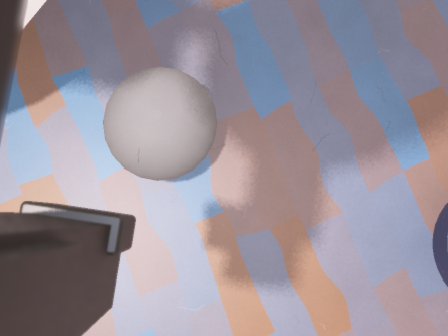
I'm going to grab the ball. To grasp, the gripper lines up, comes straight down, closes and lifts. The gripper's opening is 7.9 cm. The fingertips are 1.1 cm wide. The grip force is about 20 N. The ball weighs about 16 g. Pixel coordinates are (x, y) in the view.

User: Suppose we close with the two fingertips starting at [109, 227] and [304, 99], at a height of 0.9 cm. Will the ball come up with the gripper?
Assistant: No
